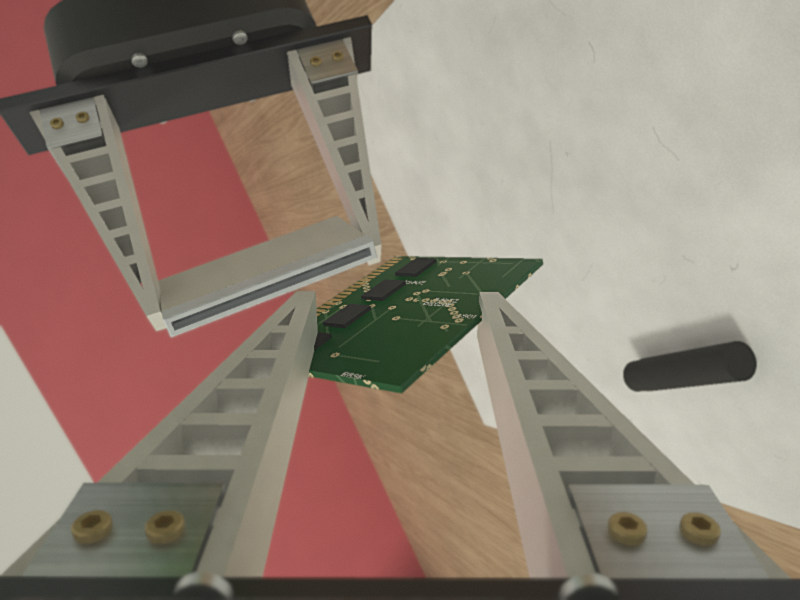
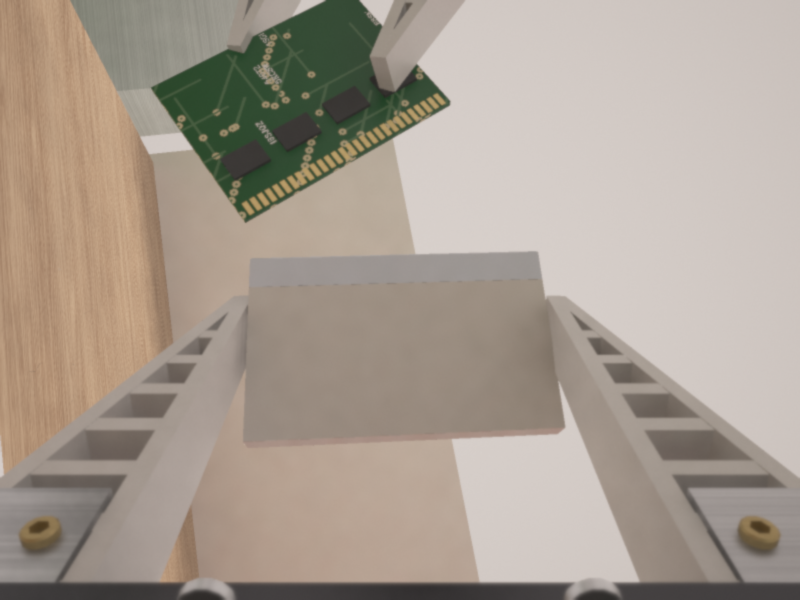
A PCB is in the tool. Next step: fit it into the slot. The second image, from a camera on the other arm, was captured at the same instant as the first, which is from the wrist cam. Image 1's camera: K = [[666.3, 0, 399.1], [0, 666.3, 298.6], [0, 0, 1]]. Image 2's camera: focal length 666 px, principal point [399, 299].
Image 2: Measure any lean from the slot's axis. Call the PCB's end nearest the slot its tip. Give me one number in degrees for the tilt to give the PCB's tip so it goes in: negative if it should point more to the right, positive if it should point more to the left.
+32°
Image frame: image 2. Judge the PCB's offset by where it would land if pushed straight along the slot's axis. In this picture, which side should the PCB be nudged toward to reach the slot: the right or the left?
It should be nudged toward the right.
